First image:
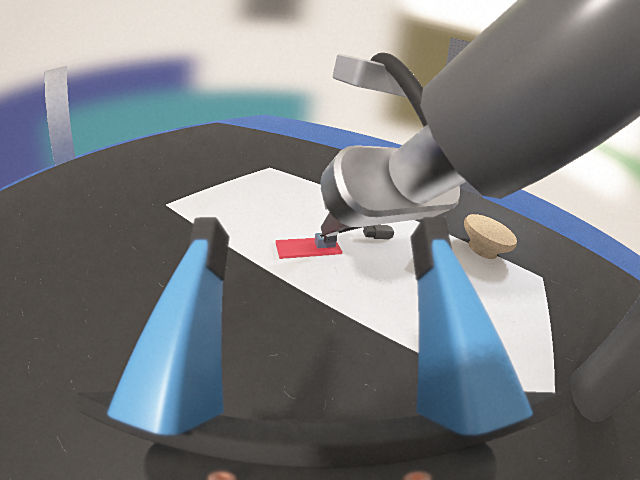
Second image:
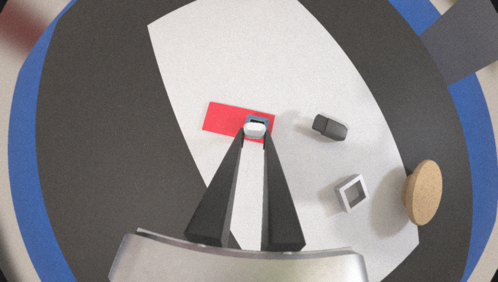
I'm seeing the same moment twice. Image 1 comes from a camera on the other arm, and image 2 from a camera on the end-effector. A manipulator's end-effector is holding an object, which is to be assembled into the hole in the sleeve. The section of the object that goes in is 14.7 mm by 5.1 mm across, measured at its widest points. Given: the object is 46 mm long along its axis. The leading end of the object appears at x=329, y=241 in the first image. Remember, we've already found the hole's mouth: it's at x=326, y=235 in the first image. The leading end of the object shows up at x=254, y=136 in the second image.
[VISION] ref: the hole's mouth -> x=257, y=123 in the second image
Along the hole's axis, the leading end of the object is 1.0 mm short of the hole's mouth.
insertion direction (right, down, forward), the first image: [-0.11, 0.83, 0.54]
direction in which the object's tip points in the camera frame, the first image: [-0.11, 0.83, 0.54]
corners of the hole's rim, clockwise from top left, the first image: x=319, y=234, x=331, y=234, x=332, y=236, x=320, y=237
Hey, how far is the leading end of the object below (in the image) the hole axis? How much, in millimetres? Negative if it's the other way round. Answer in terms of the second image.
+14
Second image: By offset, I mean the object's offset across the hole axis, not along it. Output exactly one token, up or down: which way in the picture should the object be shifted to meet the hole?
up
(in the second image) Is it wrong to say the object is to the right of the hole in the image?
Yes
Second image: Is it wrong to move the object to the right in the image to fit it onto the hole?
No
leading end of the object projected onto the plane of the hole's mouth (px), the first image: x=329, y=242
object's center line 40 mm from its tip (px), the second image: x=254, y=128
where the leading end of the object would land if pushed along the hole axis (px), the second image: x=254, y=136
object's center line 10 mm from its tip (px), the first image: x=330, y=234
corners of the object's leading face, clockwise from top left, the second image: x=247, y=133, x=261, y=134, x=261, y=139, x=246, y=138
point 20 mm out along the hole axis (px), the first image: x=328, y=221
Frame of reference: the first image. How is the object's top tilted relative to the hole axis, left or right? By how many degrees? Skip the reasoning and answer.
0 degrees
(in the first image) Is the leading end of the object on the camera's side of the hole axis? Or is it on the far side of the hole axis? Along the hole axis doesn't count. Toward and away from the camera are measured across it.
camera's side
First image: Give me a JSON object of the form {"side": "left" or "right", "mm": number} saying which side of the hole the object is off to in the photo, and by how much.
{"side": "right", "mm": 5}
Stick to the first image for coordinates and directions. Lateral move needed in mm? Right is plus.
-5 mm
